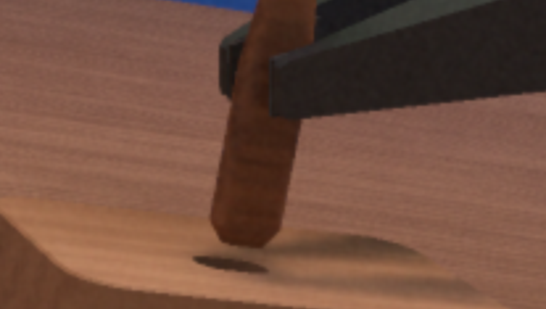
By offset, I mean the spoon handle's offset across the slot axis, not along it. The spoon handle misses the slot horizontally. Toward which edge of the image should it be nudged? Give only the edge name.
left
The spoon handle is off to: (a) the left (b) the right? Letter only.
b
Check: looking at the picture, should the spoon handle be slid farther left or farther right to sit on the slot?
Farther left
